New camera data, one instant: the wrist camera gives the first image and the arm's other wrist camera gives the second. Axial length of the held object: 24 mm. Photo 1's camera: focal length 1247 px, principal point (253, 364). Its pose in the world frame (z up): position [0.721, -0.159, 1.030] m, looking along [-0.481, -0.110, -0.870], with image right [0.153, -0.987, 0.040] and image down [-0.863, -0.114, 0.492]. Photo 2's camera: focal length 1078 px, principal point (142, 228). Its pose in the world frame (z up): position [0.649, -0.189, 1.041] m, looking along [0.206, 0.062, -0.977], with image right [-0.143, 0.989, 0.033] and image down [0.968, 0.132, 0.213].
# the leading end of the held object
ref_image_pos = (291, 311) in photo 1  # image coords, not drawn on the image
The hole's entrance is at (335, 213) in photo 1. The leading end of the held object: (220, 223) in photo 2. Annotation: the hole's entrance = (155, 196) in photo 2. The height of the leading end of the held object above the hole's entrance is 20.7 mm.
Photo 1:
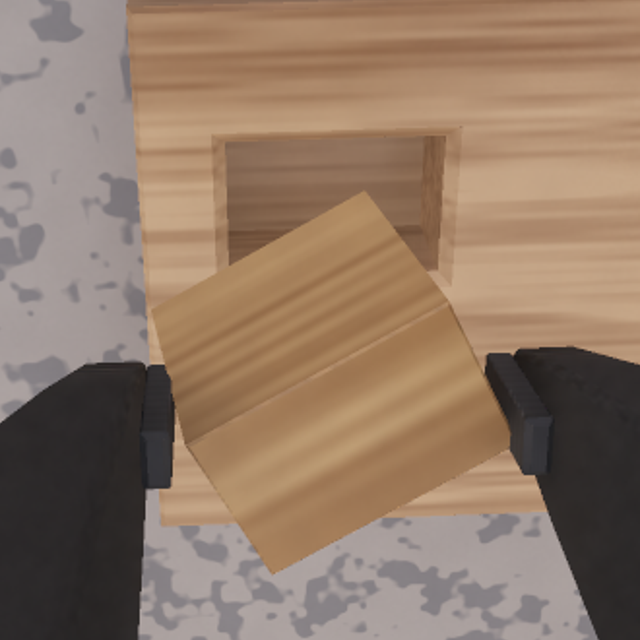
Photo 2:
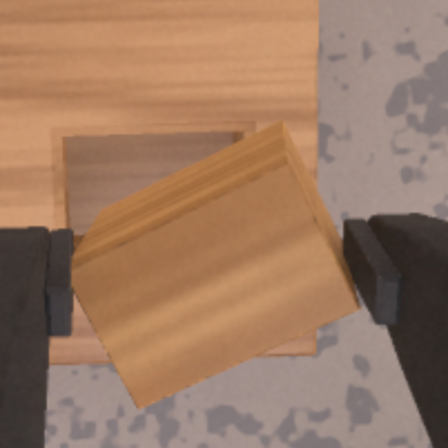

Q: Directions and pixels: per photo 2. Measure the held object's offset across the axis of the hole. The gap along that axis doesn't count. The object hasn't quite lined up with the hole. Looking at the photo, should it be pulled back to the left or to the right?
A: It should be pulled back to the left.

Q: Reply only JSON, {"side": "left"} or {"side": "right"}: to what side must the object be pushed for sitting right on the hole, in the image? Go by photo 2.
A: {"side": "left"}

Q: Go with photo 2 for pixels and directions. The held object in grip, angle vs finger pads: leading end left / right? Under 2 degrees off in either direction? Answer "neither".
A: right

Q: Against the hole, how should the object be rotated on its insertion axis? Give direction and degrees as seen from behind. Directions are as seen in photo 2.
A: Clockwise 26.1°

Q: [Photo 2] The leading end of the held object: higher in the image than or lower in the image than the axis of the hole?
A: higher

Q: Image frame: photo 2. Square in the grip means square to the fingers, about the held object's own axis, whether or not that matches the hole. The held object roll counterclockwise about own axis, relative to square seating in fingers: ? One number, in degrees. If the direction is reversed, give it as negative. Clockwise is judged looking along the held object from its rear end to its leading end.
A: 26.3
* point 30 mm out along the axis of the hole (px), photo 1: (370, 351)
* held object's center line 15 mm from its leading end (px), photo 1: (329, 389)
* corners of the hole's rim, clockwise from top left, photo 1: (225, 146), (448, 139), (439, 276), (229, 283)
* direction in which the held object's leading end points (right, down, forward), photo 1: [-0.18, -0.46, 0.87]
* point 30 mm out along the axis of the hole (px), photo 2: (168, 252)
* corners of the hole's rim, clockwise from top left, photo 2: (61, 137), (245, 131), (246, 253), (66, 259)
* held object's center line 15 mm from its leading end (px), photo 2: (214, 262)
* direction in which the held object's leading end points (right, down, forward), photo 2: [0.11, -0.24, 0.96]
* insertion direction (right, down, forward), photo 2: [-0.03, -0.21, 0.98]
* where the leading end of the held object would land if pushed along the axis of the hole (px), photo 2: (203, 189)
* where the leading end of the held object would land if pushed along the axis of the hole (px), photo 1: (278, 221)
